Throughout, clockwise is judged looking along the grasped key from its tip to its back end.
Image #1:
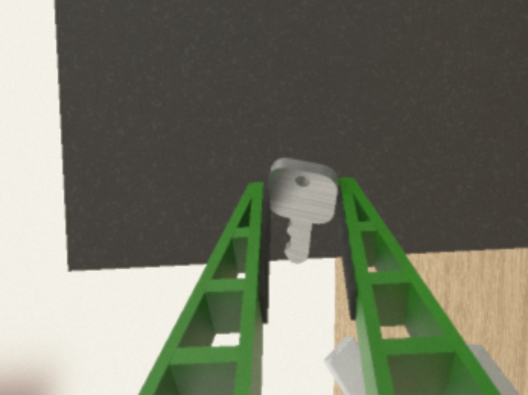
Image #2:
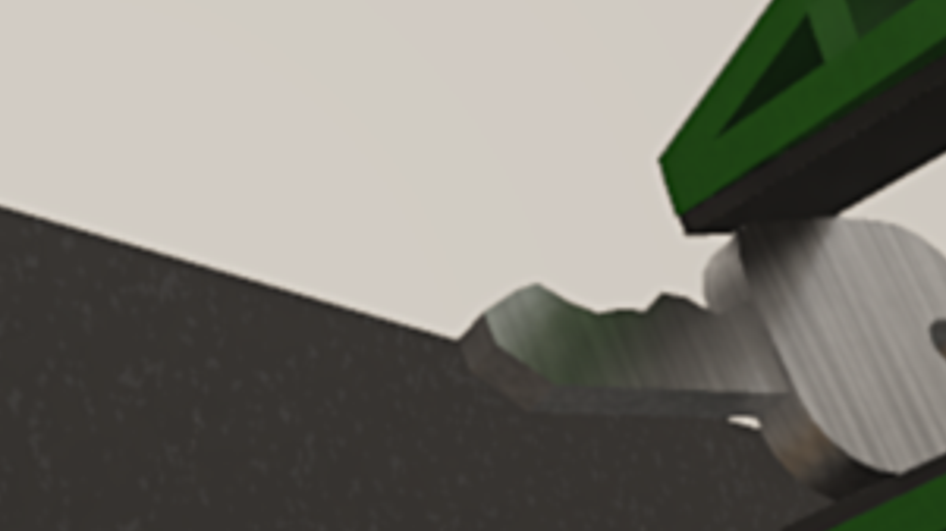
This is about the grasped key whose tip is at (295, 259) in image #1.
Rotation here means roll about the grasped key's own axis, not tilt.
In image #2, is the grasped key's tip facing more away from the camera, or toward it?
Toward

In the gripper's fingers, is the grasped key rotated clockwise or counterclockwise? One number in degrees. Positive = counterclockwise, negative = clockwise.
13.2

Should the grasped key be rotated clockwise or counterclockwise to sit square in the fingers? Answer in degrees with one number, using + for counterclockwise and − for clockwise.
-13.2
